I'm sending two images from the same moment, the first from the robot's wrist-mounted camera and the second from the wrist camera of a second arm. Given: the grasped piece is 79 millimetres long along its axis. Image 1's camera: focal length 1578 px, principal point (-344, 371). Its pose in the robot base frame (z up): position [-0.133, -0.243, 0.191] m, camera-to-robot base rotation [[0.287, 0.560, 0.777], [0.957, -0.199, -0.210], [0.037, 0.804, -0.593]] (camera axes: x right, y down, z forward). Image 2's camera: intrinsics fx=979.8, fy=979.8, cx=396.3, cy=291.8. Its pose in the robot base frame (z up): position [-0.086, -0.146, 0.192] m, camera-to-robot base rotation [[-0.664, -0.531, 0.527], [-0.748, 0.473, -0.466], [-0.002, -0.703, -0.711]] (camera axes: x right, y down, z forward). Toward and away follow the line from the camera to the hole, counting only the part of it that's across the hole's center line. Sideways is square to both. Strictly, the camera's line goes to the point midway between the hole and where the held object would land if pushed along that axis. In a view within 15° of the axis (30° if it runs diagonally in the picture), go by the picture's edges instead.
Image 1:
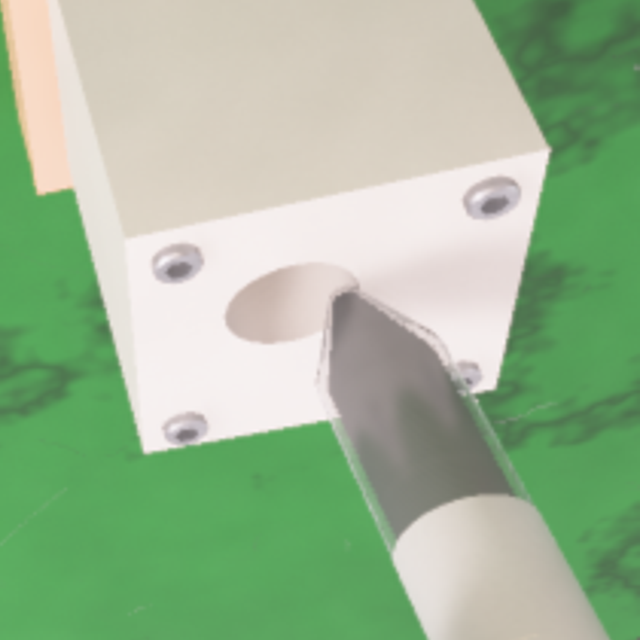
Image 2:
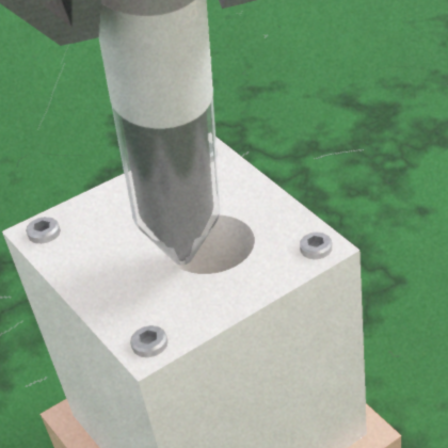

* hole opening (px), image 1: (291, 304)
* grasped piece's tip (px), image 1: (343, 297)
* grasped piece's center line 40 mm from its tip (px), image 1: (471, 551)
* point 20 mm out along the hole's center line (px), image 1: (339, 441)
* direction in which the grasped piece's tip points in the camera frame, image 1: [-0.01, -0.68, 0.73]
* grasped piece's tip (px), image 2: (182, 257)
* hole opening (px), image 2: (210, 243)
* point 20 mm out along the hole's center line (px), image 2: (194, 154)
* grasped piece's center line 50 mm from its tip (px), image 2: (153, 30)
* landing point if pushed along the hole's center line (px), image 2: (182, 259)
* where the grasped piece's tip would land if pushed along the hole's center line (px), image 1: (342, 293)
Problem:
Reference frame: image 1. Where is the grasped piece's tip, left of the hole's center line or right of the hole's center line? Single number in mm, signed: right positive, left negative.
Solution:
5.8
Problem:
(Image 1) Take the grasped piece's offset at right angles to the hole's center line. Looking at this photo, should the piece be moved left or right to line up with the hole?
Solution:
It should be moved left.
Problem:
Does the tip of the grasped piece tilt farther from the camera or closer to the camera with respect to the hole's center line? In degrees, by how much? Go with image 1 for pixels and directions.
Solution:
farther, 10°
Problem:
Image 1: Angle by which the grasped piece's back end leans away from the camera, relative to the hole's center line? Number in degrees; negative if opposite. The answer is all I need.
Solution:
-10
